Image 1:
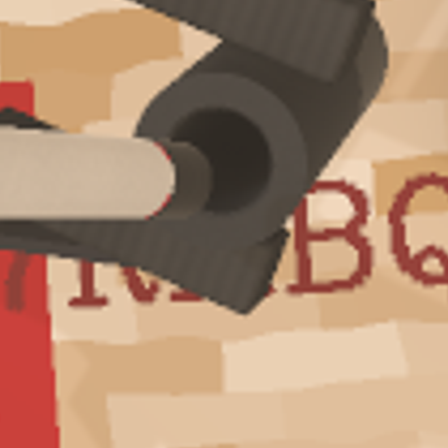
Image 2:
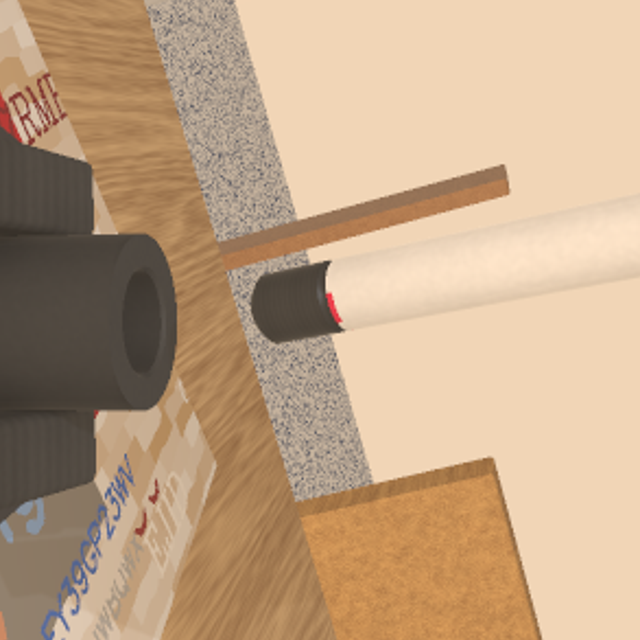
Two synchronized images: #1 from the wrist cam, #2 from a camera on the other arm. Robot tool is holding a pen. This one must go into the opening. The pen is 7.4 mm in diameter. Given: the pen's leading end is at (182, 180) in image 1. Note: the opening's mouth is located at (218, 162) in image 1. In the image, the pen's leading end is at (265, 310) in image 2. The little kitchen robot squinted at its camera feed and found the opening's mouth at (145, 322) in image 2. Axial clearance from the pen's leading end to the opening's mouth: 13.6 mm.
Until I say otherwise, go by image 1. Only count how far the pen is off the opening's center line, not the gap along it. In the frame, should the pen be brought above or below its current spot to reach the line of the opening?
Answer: Below
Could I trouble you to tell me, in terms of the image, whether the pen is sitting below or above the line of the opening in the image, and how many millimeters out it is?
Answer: Above, 1 mm
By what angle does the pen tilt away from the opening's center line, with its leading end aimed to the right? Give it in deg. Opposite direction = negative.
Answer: 12
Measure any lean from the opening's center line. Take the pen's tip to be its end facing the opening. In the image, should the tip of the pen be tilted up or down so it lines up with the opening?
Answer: up
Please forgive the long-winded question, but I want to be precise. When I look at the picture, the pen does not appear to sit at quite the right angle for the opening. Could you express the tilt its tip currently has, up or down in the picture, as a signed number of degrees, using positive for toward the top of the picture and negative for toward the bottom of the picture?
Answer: -14°
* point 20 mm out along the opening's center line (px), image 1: (172, 210)
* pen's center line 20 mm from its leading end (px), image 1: (86, 175)
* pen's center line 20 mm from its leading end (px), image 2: (438, 275)
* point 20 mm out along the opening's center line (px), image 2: (326, 320)
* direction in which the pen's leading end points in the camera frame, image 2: [-0.89, 0.16, 0.43]
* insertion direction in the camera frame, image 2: [-0.99, 0.01, 0.16]
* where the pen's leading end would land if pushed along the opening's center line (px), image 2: (141, 311)
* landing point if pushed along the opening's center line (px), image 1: (212, 148)
